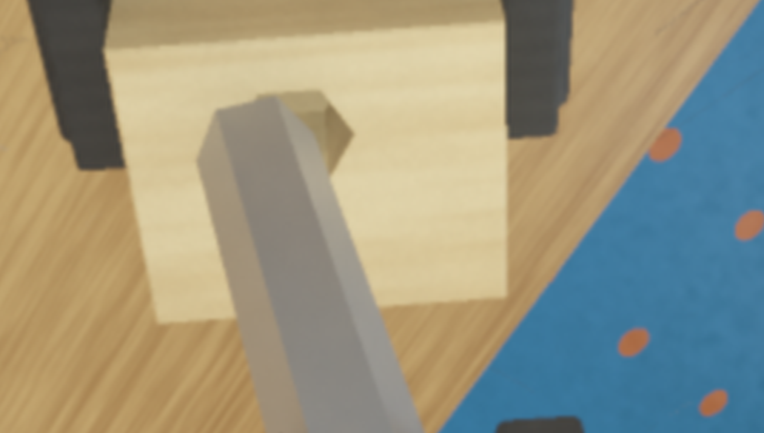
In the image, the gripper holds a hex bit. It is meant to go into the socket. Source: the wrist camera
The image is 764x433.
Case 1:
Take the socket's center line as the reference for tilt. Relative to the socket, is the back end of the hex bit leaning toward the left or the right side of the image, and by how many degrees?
Toward the right side, 9.9 degrees
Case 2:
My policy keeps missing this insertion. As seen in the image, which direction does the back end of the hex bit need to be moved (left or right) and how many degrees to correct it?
Left, 9.9 degrees
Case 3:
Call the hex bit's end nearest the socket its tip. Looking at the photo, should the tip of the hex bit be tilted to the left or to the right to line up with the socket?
To the right.
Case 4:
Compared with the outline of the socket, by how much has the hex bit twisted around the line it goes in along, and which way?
Anticlockwise, 4.3°.
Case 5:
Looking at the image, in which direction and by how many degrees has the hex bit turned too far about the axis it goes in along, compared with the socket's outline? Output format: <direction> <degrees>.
counterclockwise 4.3
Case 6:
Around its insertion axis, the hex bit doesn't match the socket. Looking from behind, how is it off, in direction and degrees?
Counter-clockwise by 4.3°
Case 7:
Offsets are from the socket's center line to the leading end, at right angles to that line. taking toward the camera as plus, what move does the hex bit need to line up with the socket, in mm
-2 mm
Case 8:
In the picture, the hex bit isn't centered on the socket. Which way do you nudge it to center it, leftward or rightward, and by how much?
Rightward, 3 mm
